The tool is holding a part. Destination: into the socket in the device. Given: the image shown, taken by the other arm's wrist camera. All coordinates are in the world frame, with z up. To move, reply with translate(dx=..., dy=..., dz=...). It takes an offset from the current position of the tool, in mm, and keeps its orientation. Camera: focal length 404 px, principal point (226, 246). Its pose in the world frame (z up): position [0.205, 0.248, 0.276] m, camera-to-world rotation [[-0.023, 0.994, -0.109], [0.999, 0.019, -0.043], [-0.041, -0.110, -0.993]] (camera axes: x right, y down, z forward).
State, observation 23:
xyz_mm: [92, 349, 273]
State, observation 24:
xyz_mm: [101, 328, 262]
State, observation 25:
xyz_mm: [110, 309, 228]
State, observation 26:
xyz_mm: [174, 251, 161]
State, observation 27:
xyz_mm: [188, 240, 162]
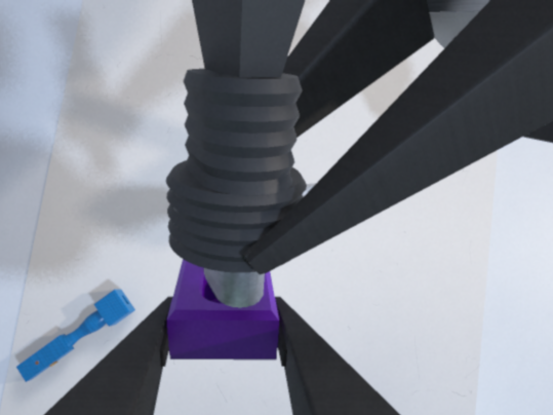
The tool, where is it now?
[188, 240, 162]
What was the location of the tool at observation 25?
[110, 309, 228]
